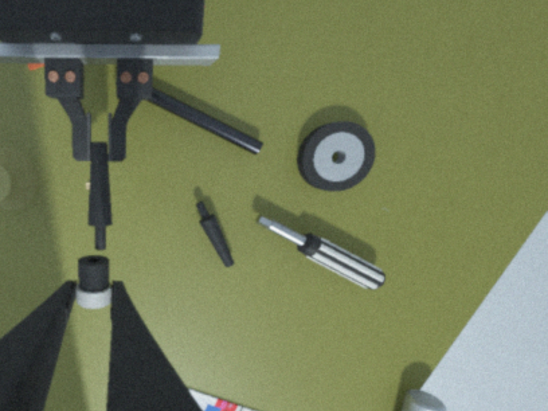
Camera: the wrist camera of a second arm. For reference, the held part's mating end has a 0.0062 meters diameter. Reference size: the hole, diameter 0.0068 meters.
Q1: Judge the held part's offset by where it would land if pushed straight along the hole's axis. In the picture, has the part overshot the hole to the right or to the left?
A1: It has overshot to the right.

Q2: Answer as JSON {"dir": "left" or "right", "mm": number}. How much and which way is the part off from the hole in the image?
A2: {"dir": "right", "mm": 4.0}
